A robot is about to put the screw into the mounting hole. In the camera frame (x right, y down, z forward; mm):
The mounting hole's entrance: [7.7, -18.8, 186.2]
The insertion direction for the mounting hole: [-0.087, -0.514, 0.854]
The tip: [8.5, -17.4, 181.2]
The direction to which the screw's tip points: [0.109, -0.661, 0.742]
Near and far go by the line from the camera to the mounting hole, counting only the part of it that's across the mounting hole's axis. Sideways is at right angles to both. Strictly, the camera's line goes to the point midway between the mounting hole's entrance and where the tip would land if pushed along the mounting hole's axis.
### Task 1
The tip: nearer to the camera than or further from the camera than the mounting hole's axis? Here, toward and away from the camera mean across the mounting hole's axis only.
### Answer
Nearer
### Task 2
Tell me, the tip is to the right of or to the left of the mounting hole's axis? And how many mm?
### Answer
Right, 0.8 mm
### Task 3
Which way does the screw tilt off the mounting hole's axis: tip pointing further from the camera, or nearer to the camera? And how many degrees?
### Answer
Nearer, 7°
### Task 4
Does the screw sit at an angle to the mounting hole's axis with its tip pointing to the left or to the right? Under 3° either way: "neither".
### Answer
Right
